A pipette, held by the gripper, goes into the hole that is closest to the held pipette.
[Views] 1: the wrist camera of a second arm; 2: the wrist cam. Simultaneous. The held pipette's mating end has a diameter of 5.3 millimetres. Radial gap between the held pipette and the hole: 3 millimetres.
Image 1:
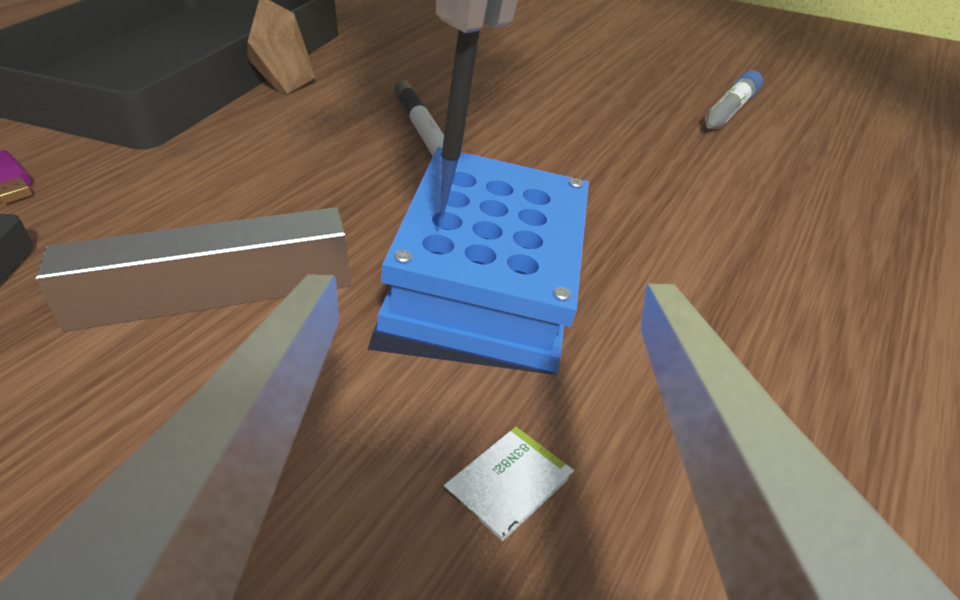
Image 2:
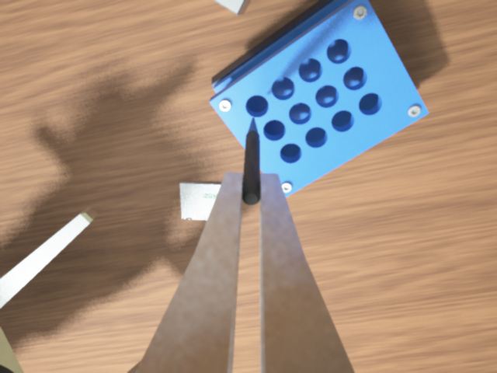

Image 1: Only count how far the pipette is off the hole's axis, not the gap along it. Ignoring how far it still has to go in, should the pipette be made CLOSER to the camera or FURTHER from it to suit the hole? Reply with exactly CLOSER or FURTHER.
FURTHER

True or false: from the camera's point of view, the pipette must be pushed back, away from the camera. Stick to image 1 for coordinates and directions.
True
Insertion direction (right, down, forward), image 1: [-0.16, 0.74, 0.65]
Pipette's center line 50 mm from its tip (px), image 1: (463, 72)
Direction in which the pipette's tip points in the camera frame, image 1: [-0.16, 0.74, 0.65]
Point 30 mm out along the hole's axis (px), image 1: (449, 169)
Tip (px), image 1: (441, 216)
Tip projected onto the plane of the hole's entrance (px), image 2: (253, 109)
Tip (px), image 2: (253, 118)
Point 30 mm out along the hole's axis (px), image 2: (257, 128)
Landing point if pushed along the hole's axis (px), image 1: (437, 248)
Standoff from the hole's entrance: 13.2 mm

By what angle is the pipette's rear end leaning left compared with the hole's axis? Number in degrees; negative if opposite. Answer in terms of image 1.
0.0

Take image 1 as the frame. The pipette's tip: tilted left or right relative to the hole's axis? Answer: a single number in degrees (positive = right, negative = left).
0.0
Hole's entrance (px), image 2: (257, 106)
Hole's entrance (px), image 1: (438, 244)
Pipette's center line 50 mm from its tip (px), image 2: (252, 165)

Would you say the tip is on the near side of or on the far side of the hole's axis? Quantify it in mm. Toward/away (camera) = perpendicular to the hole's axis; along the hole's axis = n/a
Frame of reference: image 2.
Far side, 1.4 mm

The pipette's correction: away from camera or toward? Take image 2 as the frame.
Toward the camera.

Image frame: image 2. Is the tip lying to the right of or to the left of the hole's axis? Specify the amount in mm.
Left, 1.7 mm
